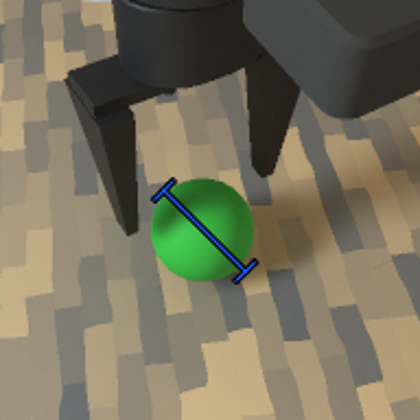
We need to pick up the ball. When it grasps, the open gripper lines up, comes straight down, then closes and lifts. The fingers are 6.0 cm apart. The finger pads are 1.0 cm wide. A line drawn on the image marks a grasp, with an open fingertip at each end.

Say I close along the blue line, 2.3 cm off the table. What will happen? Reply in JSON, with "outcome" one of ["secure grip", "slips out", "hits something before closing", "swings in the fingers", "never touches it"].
{"outcome": "secure grip"}
